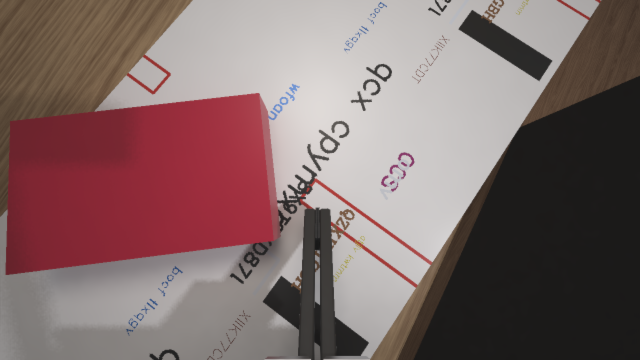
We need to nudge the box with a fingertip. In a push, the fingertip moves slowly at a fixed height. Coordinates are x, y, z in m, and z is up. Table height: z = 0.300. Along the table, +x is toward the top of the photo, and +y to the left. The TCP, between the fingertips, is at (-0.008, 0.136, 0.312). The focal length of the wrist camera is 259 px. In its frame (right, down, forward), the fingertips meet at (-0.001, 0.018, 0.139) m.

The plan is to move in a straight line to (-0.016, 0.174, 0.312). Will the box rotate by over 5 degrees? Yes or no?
Yes

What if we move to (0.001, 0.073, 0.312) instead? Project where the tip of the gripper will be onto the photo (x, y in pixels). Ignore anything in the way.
(435, 197)

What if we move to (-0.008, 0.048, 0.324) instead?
(498, 214)

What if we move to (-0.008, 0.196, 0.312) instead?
(205, 214)
